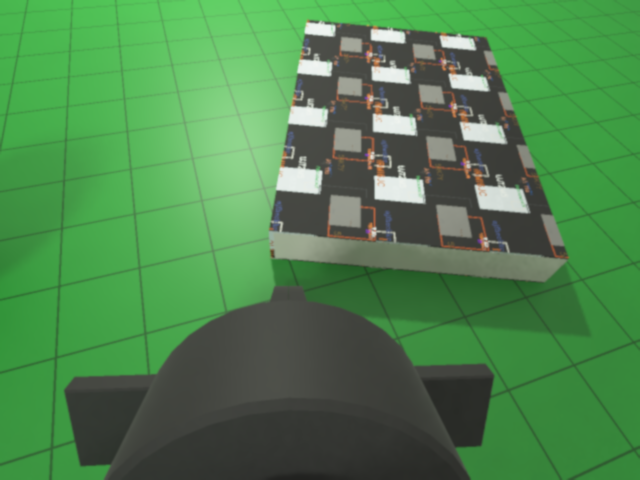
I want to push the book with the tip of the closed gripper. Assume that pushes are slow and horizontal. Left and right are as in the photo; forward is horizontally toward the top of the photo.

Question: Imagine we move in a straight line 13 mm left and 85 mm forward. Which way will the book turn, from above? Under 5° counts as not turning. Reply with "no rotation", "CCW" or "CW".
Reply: CW

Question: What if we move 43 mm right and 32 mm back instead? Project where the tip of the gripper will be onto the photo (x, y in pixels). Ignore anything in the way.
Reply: (391, 366)

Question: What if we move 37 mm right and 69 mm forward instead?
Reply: (361, 183)
